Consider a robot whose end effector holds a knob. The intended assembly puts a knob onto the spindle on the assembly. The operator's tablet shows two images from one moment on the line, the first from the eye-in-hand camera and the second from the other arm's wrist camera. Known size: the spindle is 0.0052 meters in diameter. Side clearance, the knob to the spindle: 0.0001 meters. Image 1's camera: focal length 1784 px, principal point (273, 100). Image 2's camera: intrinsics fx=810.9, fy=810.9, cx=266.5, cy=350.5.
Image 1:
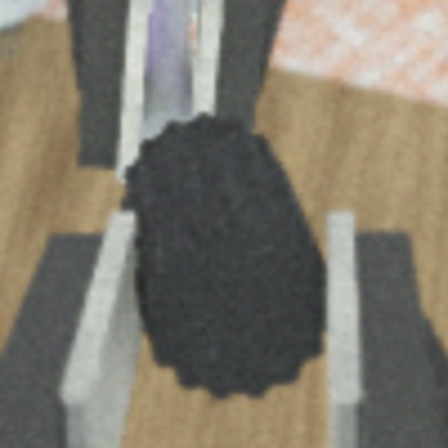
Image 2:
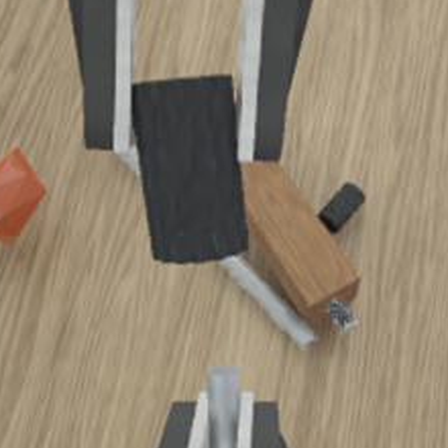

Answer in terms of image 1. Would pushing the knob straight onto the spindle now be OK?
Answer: No. Tilt the knob's back end 5 degrees left, pivoting on its leading end. Move the knob 3.1 mm left and 1.9 mm to the far side. Then guide it straight on.
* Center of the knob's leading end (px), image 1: (203, 192)
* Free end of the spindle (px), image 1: (167, 137)
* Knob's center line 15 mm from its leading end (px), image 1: (225, 265)
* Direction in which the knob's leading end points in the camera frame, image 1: [-0.15, -0.31, 0.94]
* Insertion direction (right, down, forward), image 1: [-0.06, -0.32, 0.95]
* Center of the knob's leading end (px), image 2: (200, 251)
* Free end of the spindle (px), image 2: (223, 369)
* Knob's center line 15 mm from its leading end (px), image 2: (187, 144)
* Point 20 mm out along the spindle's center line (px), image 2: (221, 241)
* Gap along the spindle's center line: 19.0 mm
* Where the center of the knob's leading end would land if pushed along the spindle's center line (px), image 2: (203, 374)
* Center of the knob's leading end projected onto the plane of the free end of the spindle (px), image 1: (199, 118)
